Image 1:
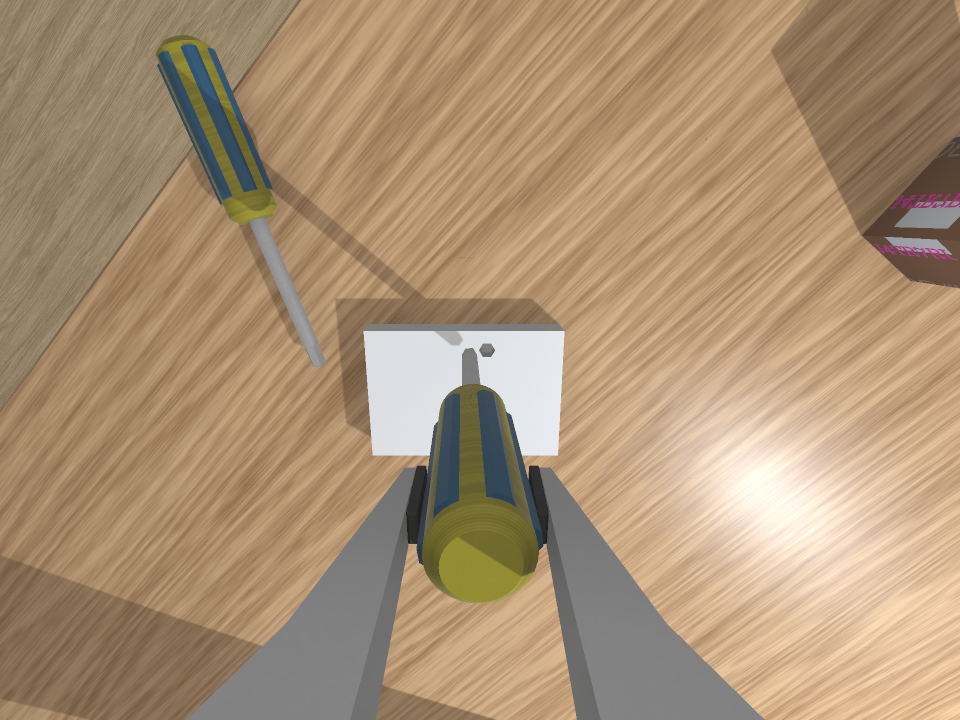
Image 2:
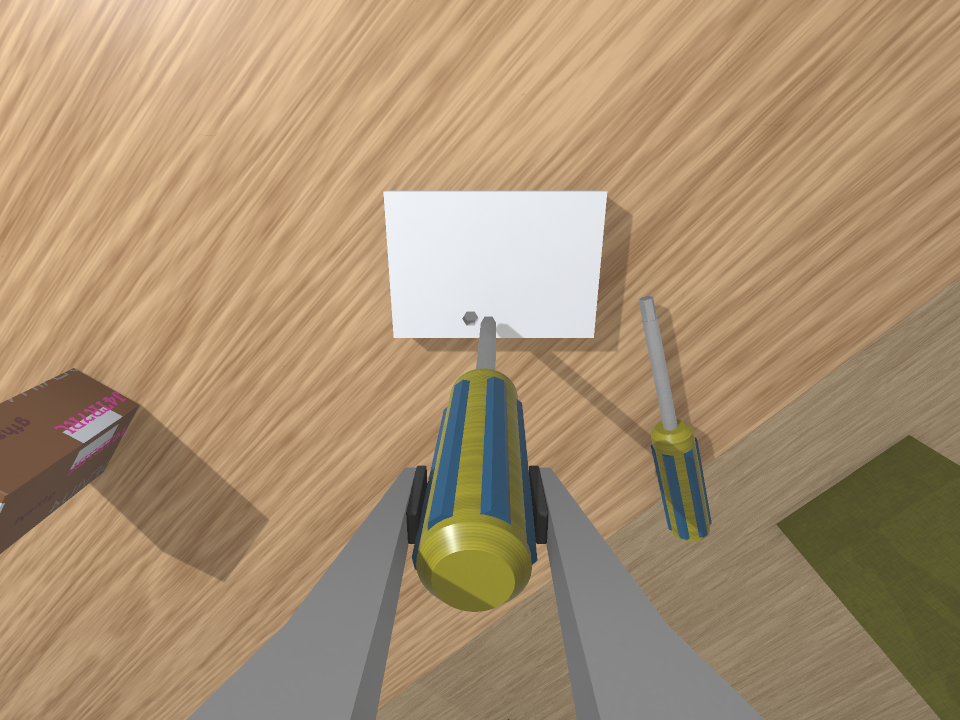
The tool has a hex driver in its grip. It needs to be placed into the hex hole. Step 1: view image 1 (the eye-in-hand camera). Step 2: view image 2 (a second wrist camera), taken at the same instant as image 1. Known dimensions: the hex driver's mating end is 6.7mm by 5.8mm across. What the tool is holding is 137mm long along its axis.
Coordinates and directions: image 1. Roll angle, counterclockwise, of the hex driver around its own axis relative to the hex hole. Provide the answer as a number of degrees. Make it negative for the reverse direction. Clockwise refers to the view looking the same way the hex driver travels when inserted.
0
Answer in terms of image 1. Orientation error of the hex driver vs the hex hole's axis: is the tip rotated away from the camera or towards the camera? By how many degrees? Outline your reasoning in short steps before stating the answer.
If it were straight, the hex driver would be seen about 16° from end-on
It's seen about 15° from end-on
Its tail end leans 16 - 15 = 1° towards the camera, so its tip points away from the camera
Answer: away, 1°
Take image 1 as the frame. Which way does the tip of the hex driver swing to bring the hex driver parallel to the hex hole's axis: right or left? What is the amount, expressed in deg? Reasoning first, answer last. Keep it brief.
Tip at (469, 354)
50 mm back along its center line: (471, 391)
If it were straight, that would be at (466, 395)
The difference has a component of 5.2 px right
At about 2.93 px/mm, that's 5.2 / 2.93 = 1.8 mm
Its tail end leans asin(1.8 / 50) = 2° that way, so its tip points left
Answer: right, 2°
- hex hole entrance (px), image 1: (487, 350)
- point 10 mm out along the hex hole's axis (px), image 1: (487, 356)
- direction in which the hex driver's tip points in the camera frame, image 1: [-0.04, -0.27, 0.96]
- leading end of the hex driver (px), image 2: (488, 322)
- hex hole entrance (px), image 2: (470, 318)
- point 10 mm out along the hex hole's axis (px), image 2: (470, 325)
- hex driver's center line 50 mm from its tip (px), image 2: (485, 369)
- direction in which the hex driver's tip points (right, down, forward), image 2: [0.04, -0.39, 0.92]
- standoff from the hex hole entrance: 6.1 mm
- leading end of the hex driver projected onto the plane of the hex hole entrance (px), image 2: (488, 318)
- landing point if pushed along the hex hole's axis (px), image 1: (469, 350)
